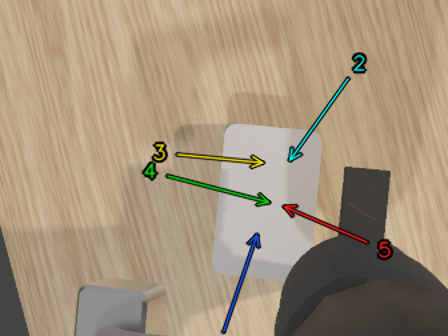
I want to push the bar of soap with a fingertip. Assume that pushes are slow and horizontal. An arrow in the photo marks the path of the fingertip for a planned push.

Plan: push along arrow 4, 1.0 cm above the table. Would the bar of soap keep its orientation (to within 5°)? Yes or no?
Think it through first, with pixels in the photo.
The push goes from (167, 175) to (268, 202).
In the photo, it goes mostly right.
The center of mass is at (267, 200).
The push's line passes through the center of mass.
Pushing right, through the center of mass, slides it with almost no turn.
Answer: Yes
